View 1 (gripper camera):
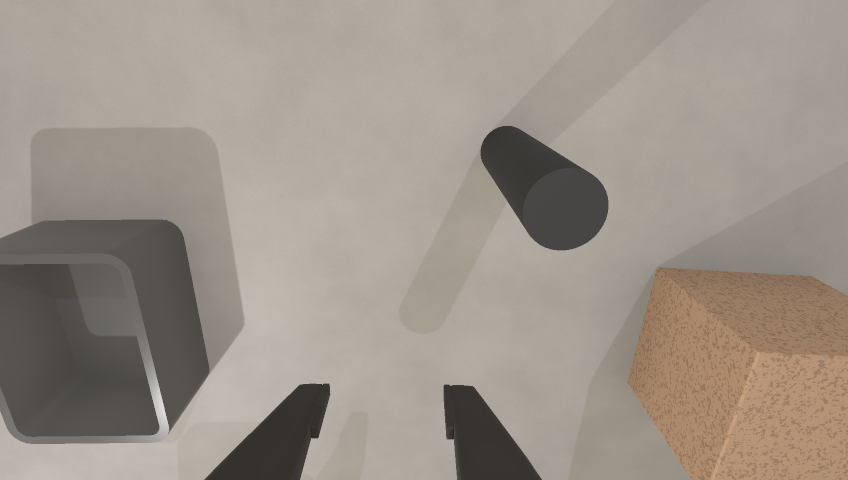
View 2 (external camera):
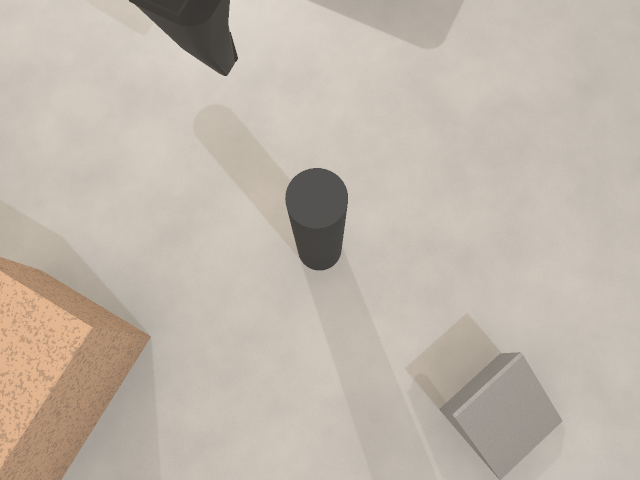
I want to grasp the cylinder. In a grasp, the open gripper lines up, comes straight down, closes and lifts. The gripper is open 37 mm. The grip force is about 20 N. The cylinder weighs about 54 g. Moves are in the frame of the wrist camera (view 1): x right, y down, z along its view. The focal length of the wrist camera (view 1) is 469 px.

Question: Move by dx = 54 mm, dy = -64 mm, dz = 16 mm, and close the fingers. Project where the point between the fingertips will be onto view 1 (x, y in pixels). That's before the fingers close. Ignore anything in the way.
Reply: [540, 197]

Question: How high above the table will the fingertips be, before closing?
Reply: 84 mm

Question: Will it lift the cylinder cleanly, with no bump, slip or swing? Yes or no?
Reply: Yes

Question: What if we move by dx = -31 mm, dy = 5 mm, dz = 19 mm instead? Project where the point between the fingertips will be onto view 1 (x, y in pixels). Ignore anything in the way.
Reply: [306, 386]

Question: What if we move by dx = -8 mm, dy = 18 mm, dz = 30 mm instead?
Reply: [372, 410]

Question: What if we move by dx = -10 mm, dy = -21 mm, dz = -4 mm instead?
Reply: [353, 326]

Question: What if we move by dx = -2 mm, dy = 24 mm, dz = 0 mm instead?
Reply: [379, 461]

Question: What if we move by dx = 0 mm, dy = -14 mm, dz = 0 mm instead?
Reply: [387, 345]

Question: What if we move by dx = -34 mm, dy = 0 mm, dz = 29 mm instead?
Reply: [306, 365]

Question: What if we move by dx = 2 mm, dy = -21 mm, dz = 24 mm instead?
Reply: [398, 314]

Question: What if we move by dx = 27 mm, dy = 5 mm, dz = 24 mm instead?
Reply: [462, 382]
